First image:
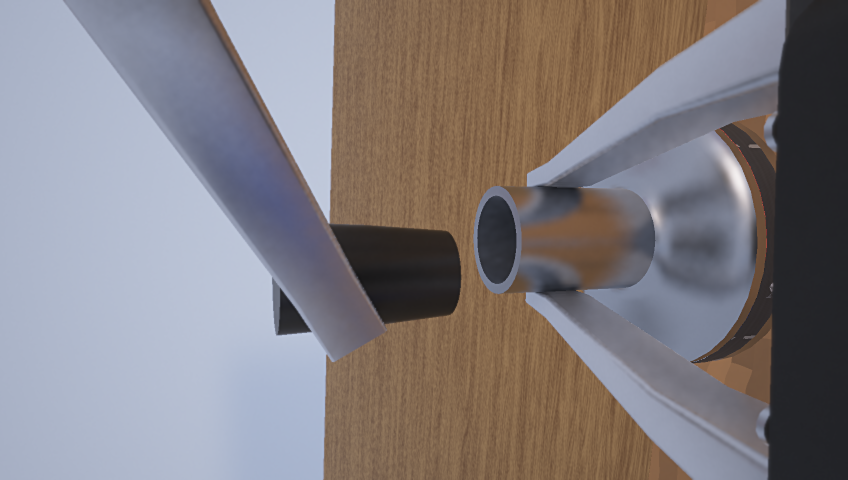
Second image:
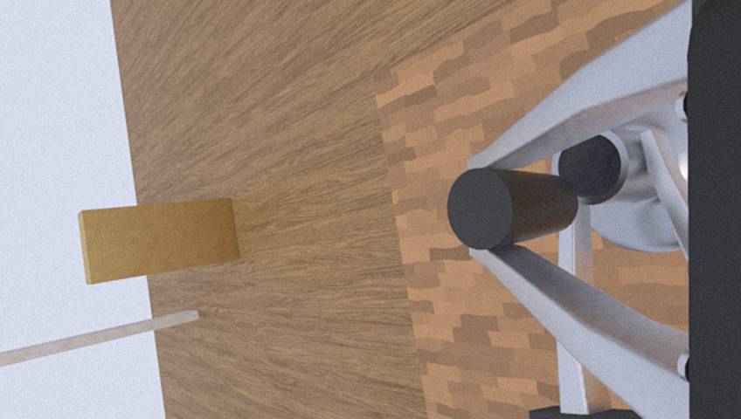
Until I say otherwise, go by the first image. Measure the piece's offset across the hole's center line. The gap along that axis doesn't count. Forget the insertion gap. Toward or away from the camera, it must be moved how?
Away from the camera
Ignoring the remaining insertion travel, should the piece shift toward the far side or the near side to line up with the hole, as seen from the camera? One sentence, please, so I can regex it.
It should shift toward the far side.
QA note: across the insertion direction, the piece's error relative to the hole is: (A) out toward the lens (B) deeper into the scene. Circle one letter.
A
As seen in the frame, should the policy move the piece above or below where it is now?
Above
